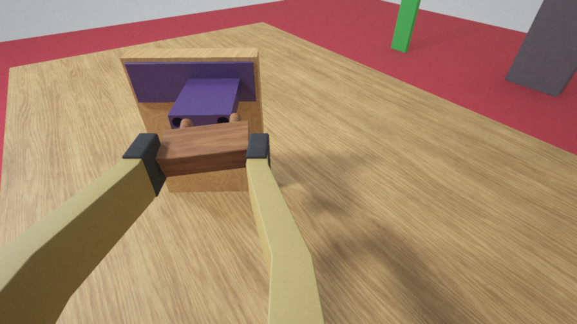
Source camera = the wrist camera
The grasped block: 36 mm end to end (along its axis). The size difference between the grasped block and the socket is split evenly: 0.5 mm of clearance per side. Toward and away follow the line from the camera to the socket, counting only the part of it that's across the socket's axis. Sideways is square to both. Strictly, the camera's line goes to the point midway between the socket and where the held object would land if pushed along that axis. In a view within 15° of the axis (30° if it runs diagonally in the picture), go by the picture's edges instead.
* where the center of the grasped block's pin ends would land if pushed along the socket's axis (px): [214, 109]
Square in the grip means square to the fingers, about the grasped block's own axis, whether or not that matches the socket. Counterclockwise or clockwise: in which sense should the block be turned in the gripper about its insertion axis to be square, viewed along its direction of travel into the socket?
Clockwise
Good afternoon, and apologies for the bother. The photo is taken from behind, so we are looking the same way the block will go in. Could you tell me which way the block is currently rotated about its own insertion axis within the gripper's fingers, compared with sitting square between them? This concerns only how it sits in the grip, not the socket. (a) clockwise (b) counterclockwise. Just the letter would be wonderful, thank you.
b
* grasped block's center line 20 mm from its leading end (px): [208, 142]
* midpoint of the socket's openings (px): [200, 122]
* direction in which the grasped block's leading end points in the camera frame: [-0.10, -0.71, 0.70]
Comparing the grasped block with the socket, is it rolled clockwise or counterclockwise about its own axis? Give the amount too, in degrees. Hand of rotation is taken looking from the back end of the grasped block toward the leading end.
4° counterclockwise
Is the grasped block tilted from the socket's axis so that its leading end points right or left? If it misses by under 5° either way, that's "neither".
left
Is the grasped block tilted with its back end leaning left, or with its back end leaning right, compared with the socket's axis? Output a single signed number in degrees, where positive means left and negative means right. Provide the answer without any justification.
-7
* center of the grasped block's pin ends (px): [211, 119]
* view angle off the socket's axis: 35°
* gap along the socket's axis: 11.4 mm
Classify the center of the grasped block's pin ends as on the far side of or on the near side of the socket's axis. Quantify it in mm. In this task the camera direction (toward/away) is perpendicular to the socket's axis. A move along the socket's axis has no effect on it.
12.4 mm to the near side
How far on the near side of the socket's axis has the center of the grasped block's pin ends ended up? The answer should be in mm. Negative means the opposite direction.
12.4
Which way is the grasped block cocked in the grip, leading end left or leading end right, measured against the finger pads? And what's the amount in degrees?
6° left
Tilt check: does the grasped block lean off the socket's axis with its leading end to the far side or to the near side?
near side
